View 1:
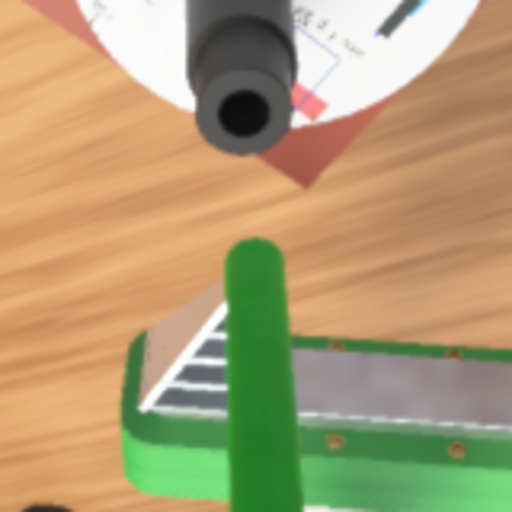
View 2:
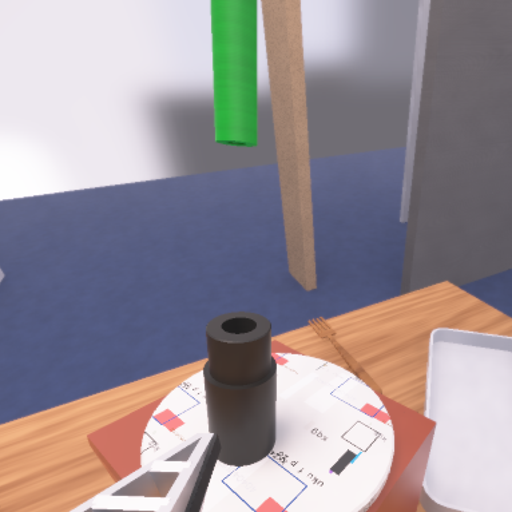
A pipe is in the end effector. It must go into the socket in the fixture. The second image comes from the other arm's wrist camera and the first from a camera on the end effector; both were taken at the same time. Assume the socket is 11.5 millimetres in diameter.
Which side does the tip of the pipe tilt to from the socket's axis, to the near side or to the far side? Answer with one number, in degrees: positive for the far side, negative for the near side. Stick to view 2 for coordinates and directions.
-7

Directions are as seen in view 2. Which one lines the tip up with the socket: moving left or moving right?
left

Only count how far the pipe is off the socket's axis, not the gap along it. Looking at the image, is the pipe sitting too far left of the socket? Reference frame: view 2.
No

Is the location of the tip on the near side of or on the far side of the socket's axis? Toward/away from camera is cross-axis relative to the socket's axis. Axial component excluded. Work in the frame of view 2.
far side

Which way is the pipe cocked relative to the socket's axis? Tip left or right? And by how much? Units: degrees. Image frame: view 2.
1 degree left
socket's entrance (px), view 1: (244, 114)
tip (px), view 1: (254, 264)
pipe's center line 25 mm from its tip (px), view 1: (258, 346)
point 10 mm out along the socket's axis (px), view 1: (245, 142)
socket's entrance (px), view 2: (239, 325)
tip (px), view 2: (236, 143)
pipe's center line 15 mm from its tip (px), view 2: (235, 80)
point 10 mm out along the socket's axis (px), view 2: (238, 297)
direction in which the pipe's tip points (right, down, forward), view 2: [-0.06, 0.95, 0.32]
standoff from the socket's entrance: 54.3 mm
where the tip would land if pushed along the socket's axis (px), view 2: (242, 318)
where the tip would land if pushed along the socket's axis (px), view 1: (245, 93)
